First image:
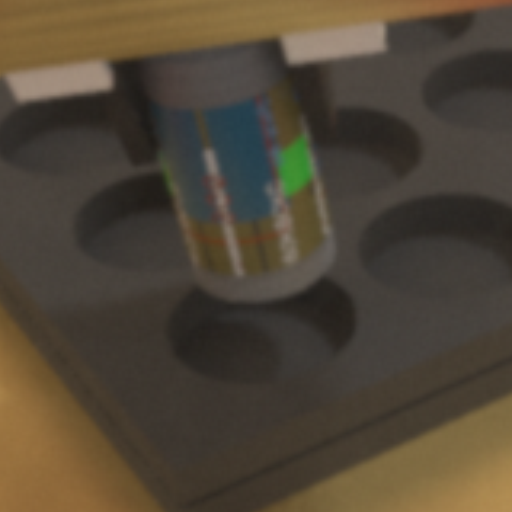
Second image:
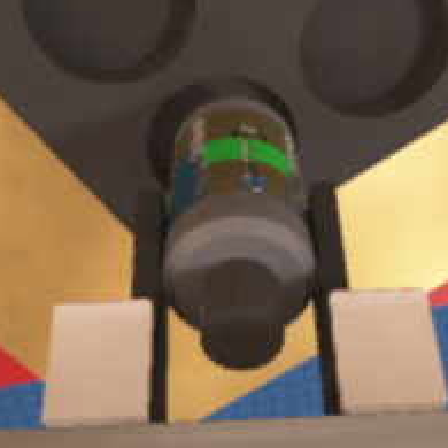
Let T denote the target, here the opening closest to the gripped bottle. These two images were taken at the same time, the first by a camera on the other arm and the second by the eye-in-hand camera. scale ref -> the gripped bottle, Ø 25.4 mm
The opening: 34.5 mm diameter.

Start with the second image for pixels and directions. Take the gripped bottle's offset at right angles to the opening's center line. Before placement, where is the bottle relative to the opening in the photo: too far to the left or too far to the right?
It's too far to the right.
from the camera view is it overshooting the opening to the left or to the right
to the right
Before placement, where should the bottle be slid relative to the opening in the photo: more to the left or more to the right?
It should be slid more to the left.
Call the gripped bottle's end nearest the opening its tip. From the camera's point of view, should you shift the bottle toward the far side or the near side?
The far side
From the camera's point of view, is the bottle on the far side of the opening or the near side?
The near side
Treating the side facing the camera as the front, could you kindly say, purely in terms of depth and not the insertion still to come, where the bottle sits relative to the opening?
In front of it
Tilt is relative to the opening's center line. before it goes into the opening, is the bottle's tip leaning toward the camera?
no
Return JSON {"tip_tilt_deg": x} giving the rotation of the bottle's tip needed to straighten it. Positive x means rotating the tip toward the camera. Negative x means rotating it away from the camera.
{"tip_tilt_deg": 2}
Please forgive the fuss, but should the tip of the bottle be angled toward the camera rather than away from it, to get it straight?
Yes
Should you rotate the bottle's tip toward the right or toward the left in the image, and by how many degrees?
Toward the left, 5°
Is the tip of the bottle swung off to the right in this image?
Yes.
